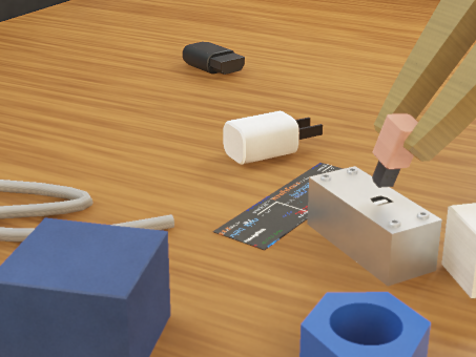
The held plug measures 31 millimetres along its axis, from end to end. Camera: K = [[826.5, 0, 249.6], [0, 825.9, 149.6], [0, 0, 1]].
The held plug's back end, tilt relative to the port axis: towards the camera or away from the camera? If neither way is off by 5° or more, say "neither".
Towards

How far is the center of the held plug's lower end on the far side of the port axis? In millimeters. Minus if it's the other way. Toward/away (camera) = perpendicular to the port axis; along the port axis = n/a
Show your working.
Tip at (381, 182), port at (380, 200)
Gap along the axis ≈ 7.5 mm
Pushed straight in, it lands at (379, 198)
Its miss has a component of 2.1 px away from the camera
Scale that way ≈ 1.01 px/mm
Offset = 2.1 / 1.01 = 2.1 mm
Answer: 2.1

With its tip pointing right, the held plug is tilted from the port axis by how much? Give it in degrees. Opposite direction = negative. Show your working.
Tip at (381, 182)
30 mm back along its center line: (405, 124)
If it were straight, that would be at (386, 117)
The difference has a component of 19.2 px right
At about 2.44 px/mm, that's 19.2 / 2.44 = 7.9 mm
Its back end leans asin(7.9 / 30) = 15° that way, so its tip points left
Answer: -15

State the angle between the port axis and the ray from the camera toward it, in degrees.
64°

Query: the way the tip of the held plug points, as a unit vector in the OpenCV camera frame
[-0.25, 0.82, 0.52]

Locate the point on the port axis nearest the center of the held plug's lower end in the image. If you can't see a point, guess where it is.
(382, 184)

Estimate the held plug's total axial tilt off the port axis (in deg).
17°
